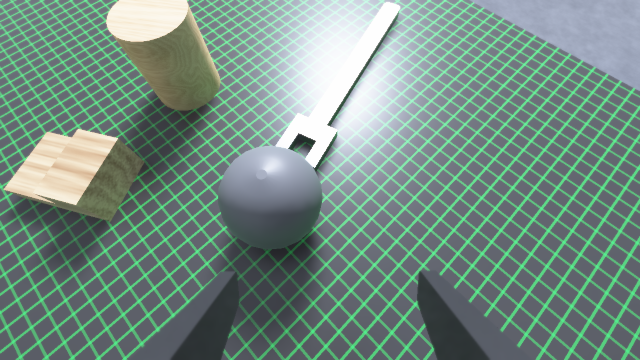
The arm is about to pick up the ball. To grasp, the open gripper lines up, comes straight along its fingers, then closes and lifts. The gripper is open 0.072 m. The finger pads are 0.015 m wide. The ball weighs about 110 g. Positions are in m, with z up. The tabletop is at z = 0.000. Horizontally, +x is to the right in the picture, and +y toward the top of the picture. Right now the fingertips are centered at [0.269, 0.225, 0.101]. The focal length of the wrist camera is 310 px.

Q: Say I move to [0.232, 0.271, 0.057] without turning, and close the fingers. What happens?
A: It slips out of the fingers as they lift.

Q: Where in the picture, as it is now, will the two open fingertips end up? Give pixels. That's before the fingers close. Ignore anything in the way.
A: [205, 214] and [326, 213]

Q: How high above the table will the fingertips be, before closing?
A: 0.057 m

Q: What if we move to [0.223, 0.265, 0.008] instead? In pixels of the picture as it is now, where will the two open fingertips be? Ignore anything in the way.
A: [214, 243] and [312, 242]

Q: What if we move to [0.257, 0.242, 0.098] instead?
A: [216, 246] and [382, 245]

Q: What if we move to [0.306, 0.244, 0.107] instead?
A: [330, 236] and [509, 234]

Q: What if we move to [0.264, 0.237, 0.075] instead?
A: [244, 266] and [390, 265]

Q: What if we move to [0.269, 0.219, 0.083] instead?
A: [247, 305] and [409, 304]

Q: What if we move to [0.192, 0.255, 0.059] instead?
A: [129, 239] and [254, 238]

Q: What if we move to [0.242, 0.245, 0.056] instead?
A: [214, 258] and [342, 257]
